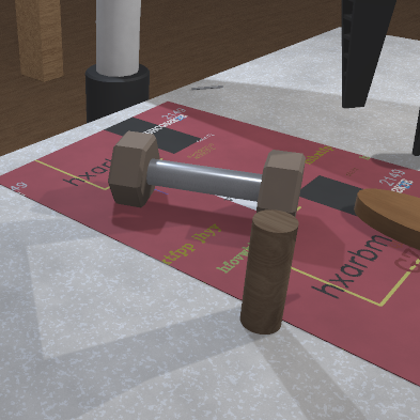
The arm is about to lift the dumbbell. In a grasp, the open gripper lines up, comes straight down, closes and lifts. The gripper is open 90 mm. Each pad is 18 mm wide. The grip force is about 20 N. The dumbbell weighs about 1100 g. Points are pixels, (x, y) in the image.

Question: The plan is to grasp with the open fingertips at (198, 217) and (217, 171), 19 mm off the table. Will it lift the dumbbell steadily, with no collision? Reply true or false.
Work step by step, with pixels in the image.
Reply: Way in: clear.
The fingers overlap it by 22 mm from their tips.
Width at the pads: 23 mm
Once gripped, the pads press on it head-on.
Weight: about 1100 g
Center of mass: (204, 179), 5 mm horizontally from the middle of where it's gripped
The pads can hold that.
Answer: true
